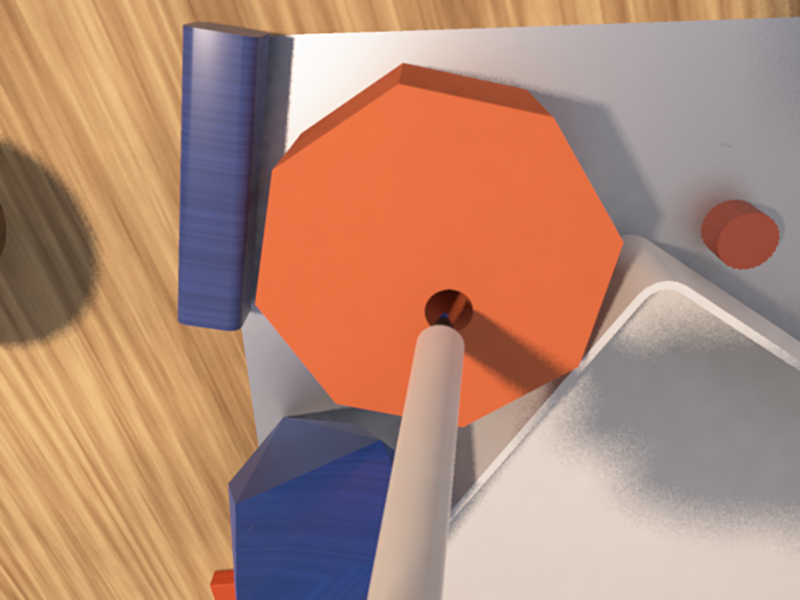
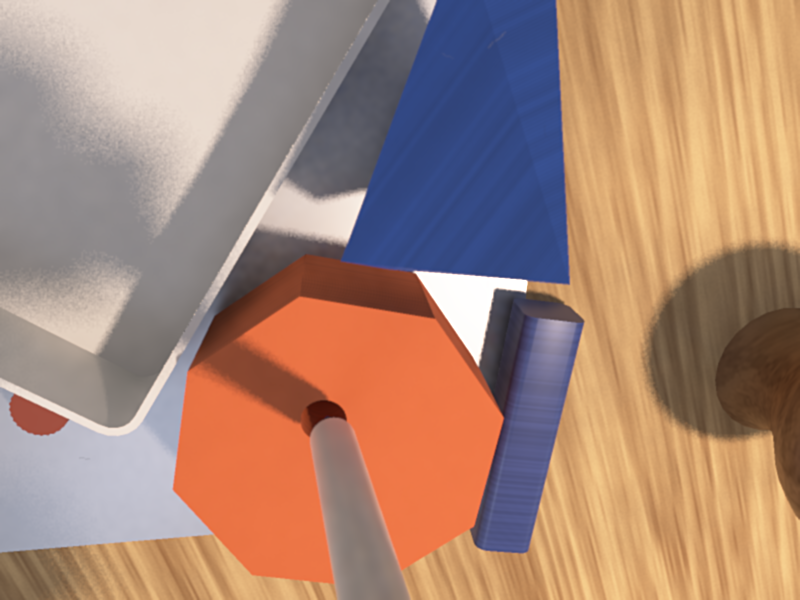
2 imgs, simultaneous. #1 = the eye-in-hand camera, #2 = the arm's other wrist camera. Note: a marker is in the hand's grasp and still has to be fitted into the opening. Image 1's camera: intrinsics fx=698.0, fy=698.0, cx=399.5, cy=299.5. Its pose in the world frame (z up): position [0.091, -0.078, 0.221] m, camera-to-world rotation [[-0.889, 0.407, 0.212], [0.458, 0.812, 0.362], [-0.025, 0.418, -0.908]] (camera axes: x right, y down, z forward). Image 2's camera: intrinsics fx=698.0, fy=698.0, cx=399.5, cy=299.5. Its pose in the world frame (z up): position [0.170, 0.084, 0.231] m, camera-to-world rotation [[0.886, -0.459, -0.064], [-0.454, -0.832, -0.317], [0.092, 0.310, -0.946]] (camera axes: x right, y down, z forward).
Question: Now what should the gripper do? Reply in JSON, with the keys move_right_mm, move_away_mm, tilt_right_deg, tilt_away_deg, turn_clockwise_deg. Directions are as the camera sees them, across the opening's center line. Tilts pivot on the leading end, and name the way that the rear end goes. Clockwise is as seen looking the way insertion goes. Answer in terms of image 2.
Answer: {"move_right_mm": -1.1, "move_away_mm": 0.9, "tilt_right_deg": -6, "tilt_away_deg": 6, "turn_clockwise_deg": 0}

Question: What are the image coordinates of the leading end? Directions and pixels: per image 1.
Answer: (444, 314)

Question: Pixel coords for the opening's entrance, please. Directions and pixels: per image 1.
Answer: (448, 311)

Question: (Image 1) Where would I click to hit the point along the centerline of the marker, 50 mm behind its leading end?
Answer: (427, 436)

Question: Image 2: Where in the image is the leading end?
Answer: (327, 418)

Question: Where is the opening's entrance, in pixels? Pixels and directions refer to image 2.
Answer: (323, 420)

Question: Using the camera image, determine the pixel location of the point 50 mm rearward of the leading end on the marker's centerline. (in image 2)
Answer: (348, 501)

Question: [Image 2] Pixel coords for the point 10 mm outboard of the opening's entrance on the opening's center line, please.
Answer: (323, 437)

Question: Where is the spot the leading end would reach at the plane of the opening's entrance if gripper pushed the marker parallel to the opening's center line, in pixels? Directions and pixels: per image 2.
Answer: (327, 418)

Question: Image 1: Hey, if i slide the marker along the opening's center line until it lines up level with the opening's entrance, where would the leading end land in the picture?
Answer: (444, 314)

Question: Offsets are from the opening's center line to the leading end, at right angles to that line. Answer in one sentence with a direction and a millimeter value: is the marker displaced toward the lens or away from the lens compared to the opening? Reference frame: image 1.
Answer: It is displaced 0.8 mm away from the lens.

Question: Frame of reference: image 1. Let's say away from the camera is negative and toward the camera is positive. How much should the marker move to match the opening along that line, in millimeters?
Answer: +0.8 mm

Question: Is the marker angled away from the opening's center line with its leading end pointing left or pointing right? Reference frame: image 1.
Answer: Right

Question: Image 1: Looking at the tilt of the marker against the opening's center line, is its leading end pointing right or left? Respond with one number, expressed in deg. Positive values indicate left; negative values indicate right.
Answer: -6.5
